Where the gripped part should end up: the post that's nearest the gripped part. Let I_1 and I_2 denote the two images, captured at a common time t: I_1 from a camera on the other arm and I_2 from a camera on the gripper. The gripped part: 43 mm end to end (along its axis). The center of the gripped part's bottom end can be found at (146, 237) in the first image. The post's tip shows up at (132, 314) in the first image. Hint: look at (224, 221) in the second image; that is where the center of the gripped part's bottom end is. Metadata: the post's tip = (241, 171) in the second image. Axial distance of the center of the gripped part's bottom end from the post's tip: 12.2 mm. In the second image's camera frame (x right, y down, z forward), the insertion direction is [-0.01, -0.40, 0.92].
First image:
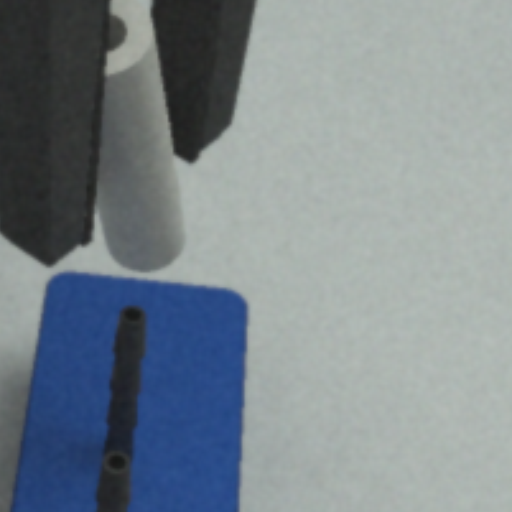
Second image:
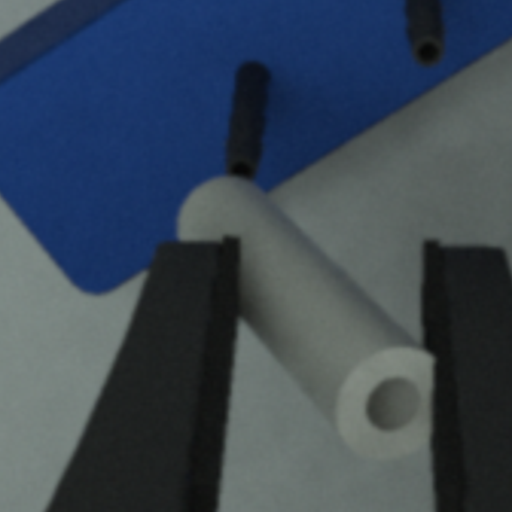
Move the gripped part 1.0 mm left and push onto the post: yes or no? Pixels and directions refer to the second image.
No. That move goes the wrong way. Tilt the gripped part's rear end 20 degrees left and 7 degrees away from the camera, pivoting on its leading end. Shift the gripped part 1.0 mm right. Then push it straight on.
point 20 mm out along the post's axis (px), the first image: (145, 192)
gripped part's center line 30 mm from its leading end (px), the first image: (118, 102)
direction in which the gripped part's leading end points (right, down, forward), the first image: [0.23, 0.45, 0.86]
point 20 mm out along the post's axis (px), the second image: (230, 257)
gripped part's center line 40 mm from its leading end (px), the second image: (379, 389)
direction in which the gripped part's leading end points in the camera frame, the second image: [-0.36, -0.30, 0.88]
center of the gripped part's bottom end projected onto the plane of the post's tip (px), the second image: (230, 171)
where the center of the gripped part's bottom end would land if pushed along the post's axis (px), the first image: (138, 310)
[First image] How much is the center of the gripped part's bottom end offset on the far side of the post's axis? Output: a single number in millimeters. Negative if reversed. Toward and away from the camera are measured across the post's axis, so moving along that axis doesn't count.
0.9
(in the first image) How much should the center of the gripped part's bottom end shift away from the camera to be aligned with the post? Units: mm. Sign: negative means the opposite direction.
-0.9
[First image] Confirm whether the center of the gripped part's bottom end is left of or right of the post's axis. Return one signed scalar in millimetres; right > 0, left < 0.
0.6
